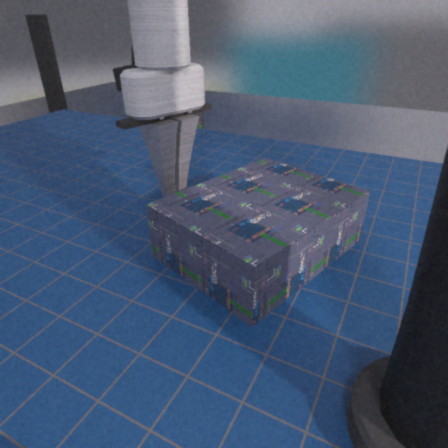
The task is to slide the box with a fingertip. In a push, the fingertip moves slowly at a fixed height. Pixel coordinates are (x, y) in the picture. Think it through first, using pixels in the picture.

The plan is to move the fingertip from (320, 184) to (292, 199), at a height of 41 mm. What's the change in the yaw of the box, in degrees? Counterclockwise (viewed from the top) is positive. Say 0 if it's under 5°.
Center of mass: (260, 224)
Looking along the push, its line passes 2 mm left of the center of mass.
That leaves almost no lever to turn it.
Answer: 0
